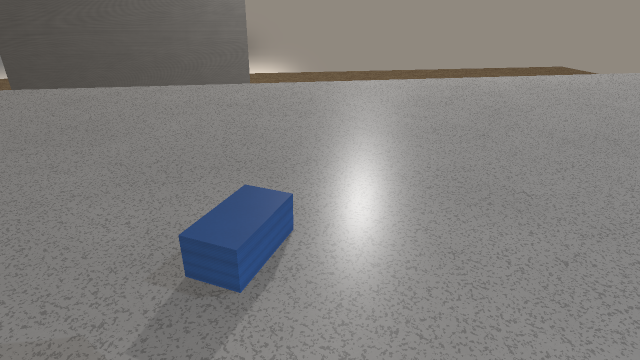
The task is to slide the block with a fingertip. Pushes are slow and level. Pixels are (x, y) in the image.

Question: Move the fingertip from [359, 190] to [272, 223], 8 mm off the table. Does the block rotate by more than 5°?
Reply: No.

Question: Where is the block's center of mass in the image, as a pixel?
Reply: [243, 232]
